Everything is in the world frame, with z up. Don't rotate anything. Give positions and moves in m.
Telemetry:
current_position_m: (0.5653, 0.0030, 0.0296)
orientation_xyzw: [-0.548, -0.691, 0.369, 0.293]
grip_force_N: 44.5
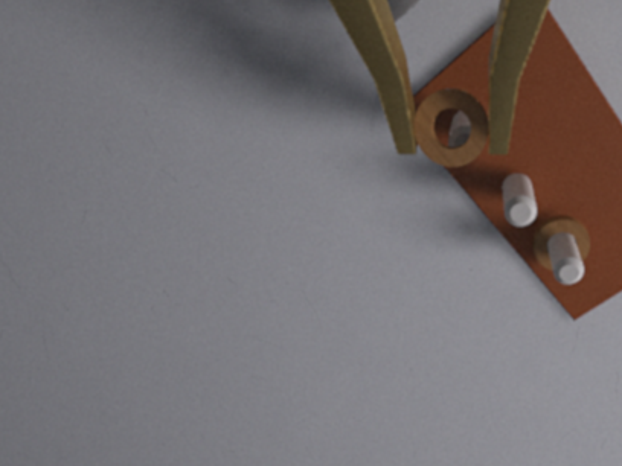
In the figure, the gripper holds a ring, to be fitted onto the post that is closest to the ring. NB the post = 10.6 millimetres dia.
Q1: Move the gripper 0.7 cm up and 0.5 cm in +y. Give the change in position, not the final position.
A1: (0.0000, 0.0050, 0.0070)
